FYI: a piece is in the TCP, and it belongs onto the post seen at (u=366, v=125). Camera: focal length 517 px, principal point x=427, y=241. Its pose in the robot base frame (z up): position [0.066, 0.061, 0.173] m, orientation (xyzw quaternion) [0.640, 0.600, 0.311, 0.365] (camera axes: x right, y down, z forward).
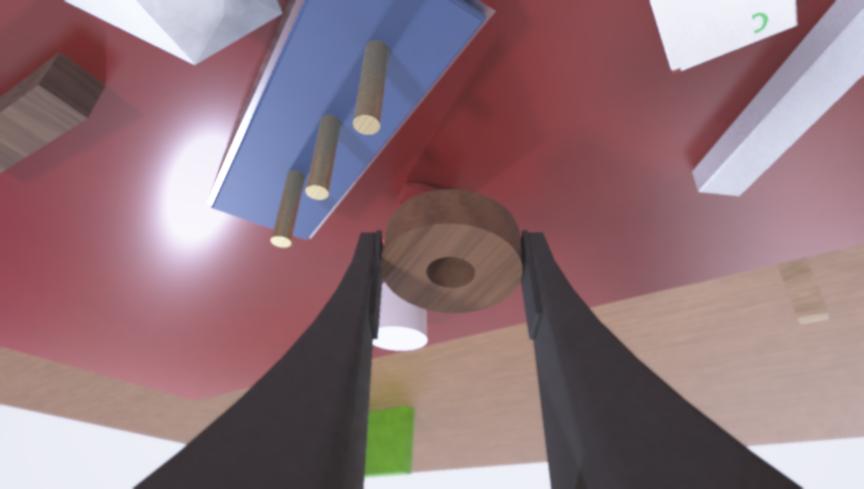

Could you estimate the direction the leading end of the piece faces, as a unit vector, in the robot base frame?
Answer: [0.16, 0.01, -0.99]

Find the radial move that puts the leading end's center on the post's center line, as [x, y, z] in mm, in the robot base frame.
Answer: [4.6, -20.6, 0.0]

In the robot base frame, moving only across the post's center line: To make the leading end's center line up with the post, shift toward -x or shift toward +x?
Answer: +x

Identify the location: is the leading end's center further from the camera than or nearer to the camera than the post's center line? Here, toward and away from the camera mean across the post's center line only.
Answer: nearer

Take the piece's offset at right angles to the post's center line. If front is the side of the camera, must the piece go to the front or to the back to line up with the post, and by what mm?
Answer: To the back, 8.2 mm.

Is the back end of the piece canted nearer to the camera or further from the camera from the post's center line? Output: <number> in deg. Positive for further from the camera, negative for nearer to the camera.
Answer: -9

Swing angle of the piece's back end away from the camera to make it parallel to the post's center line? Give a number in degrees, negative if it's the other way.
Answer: +9

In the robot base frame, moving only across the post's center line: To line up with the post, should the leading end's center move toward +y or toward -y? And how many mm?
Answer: 20.6 mm -y

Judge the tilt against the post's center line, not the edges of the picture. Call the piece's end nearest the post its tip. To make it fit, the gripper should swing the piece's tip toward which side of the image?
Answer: Left

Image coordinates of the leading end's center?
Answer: x=452, y=237

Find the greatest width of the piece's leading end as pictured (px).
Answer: 134

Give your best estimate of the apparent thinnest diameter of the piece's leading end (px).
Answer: 90

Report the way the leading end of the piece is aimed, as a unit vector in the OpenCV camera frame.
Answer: [0.07, -0.74, 0.67]

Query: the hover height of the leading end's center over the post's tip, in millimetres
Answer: 34.6

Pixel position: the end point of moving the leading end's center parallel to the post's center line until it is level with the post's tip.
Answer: x=454, y=106
